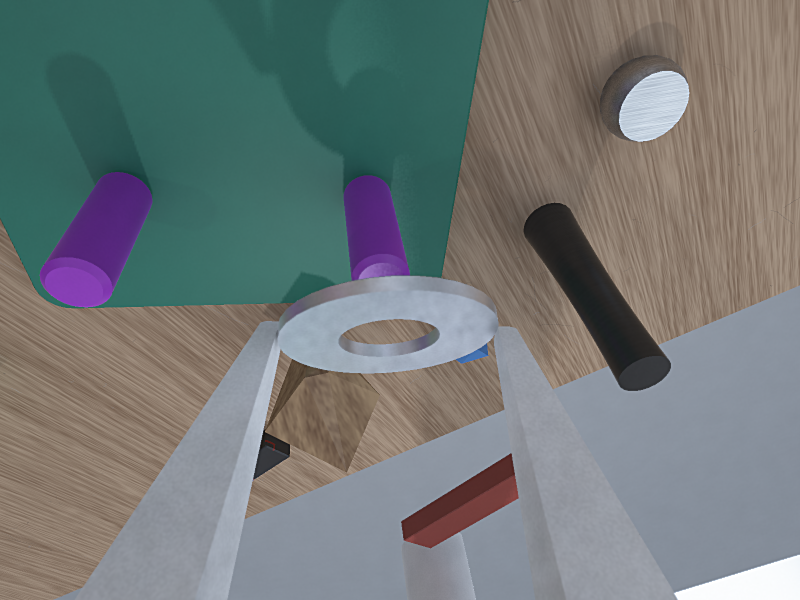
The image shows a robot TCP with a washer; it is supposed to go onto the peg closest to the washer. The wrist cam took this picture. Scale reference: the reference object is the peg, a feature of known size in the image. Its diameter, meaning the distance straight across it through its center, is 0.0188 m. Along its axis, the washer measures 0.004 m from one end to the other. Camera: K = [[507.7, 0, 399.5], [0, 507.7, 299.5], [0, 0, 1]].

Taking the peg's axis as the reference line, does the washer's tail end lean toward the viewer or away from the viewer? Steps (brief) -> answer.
If it were straight, the washer would be seen about 44° from end-on
It's seen about 67° from end-on
Its tail end leans 67 - 44 = 23° away from the viewer, so its leading end points toward the viewer
=> Away
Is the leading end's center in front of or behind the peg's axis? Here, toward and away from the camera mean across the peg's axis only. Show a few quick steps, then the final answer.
Leading end at [388, 326], peg at [381, 281]
Gap along the axis ≈ 19.3 mm
Pushed straight on, it lands at [381, 284]
Its miss has a component of 2.5 px away from the viewer
Scale that way ≈ 2.43 px/mm
Offset = 2.5 / 2.43 = 1.0 mm
=> Behind
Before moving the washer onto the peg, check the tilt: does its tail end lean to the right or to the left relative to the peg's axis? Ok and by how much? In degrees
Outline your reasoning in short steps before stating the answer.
Leading end at [388, 326]
10 mm back along its center line: [390, 359]
If it were straight, that would be at [392, 351]
The difference has a component of 2.8 px to the left
At about 3.6 px/mm, that's 2.8 / 3.6 = 0.8 mm
Its tail end leans asin(0.8 / 10) = 5° that way, so its leading end points to the right
=> Left, 5 deg
